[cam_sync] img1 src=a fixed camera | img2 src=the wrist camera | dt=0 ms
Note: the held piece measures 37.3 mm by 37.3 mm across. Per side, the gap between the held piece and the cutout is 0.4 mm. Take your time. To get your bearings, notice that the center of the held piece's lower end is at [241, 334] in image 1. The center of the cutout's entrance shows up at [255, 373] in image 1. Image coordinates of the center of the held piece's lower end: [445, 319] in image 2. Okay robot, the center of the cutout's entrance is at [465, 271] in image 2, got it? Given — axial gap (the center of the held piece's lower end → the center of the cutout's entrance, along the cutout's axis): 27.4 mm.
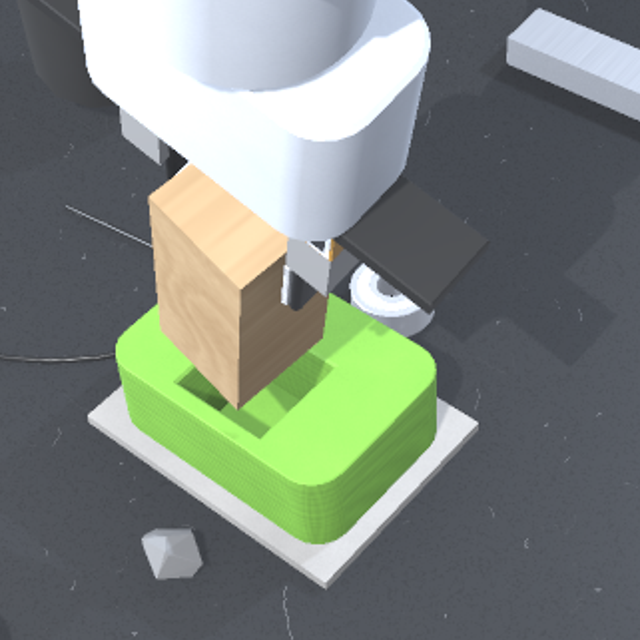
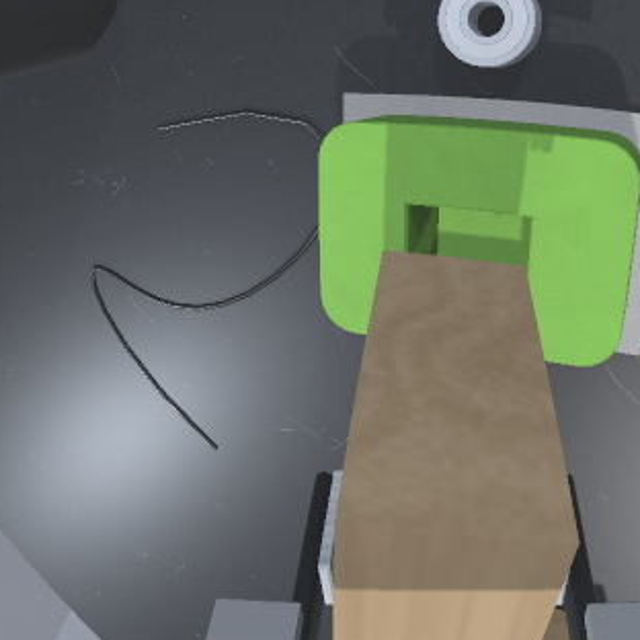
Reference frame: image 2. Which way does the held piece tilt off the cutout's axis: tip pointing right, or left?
Left
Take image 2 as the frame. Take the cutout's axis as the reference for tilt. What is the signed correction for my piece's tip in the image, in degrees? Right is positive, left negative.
15.9°
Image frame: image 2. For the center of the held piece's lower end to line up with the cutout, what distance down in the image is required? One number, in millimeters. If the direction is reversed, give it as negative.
-5.8
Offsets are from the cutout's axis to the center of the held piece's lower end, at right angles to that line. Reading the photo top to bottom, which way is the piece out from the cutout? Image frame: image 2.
Toward the bottom
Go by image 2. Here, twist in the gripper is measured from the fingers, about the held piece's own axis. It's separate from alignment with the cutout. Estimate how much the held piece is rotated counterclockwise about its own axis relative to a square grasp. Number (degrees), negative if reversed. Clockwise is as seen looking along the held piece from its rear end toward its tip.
-6.6
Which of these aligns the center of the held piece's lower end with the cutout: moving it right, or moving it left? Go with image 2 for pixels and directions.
Left
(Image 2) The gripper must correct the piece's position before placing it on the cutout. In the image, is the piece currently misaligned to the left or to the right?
To the right
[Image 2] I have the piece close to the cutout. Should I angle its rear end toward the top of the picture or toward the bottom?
Top
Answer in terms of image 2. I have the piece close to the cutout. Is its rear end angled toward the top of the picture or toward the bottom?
Bottom
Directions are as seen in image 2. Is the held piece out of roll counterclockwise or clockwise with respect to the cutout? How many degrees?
6.3° clockwise
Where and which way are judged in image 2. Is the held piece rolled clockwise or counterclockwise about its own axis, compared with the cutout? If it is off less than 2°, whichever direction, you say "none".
Clockwise
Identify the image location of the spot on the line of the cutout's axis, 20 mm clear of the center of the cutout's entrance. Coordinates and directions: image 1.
[250, 335]
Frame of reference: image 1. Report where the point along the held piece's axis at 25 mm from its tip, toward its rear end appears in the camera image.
[242, 303]
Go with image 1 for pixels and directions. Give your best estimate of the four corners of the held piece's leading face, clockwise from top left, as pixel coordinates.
[160, 330], [245, 260], [322, 338], [237, 410]
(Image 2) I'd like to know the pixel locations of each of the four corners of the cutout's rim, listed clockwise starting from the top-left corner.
[407, 204], [531, 217], [521, 337], [405, 321]
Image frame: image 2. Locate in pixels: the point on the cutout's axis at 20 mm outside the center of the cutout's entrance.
[446, 290]
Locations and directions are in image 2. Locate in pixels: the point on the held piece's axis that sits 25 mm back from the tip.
[445, 371]
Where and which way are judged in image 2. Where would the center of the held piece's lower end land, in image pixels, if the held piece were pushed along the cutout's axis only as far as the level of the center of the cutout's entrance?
[471, 289]
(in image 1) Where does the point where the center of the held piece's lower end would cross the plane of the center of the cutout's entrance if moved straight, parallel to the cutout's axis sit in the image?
[249, 387]
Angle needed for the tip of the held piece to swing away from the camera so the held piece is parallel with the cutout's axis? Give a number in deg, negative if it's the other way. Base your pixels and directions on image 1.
-18.8
